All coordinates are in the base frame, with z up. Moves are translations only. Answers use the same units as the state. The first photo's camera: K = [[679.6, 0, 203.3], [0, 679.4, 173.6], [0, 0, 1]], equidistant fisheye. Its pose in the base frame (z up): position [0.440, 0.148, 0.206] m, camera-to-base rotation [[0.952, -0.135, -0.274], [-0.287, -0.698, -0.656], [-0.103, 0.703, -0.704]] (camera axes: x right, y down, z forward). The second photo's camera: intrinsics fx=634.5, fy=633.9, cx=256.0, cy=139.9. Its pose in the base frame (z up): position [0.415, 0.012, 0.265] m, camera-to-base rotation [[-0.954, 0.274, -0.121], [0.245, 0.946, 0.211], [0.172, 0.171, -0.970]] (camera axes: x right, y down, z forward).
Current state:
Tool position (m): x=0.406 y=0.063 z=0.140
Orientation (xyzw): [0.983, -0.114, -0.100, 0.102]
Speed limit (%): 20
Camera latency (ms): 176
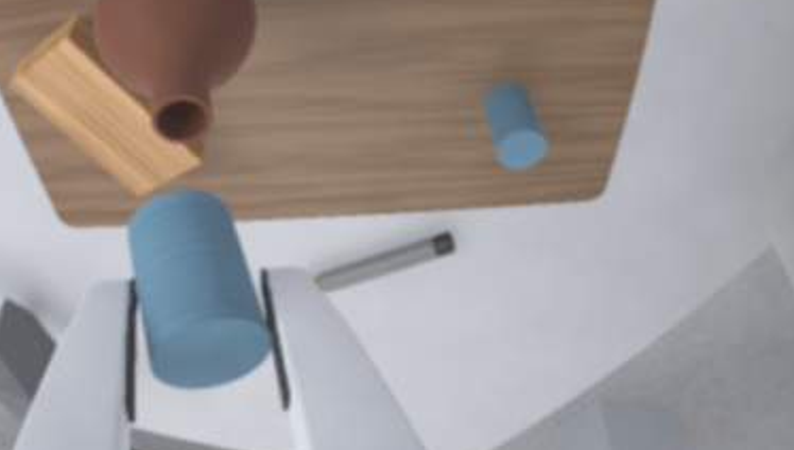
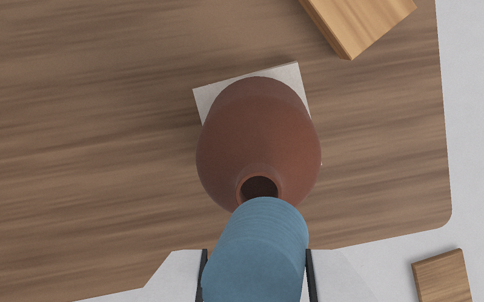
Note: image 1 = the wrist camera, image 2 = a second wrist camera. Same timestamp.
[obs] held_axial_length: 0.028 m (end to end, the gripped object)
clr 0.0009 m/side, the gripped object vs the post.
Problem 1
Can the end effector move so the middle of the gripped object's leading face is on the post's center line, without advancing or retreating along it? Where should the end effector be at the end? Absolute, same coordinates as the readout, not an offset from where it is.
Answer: x=0.408 y=0.062 z=0.140
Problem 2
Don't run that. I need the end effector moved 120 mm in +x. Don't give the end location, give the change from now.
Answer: x=0.120 y=0.000 z=0.000
